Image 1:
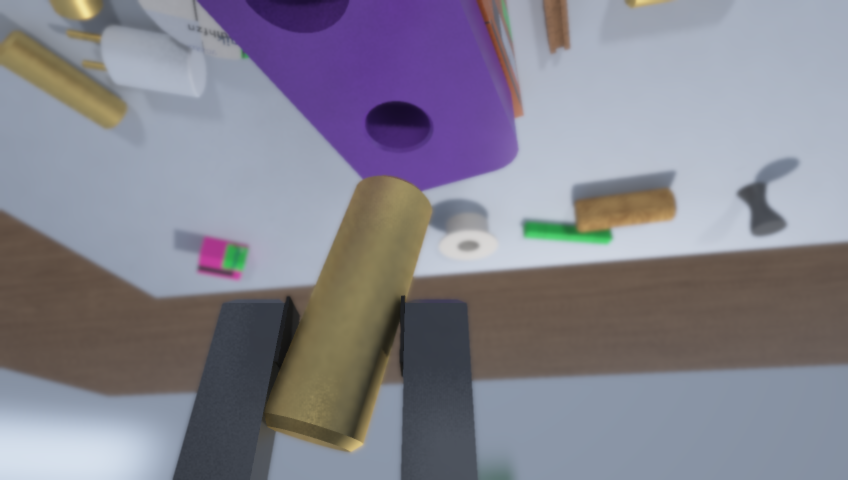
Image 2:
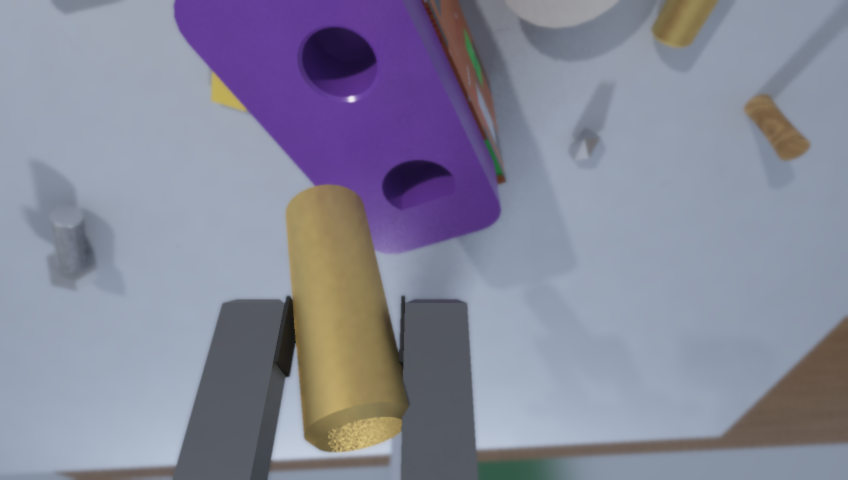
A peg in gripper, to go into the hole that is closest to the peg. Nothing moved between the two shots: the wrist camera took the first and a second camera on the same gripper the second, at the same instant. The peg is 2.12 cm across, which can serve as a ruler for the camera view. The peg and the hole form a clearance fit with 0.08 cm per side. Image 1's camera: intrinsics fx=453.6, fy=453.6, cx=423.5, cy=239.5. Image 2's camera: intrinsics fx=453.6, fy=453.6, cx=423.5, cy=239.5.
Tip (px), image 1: (395, 196)
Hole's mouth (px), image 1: (397, 128)
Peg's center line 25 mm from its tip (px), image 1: (366, 278)
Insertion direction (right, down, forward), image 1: [0.00, -0.86, 0.51]
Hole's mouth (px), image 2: (339, 66)
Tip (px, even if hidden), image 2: (325, 208)
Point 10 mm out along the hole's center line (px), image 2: (335, 84)
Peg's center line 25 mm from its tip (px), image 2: (336, 281)
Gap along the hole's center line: 42.2 mm
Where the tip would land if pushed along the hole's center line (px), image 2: (342, 116)
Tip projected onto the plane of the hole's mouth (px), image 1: (399, 87)

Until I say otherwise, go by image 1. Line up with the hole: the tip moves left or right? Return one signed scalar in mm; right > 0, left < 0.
-0.2

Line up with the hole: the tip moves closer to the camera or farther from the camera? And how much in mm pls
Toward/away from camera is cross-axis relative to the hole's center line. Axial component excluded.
18.2 mm farther

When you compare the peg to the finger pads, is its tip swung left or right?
Right
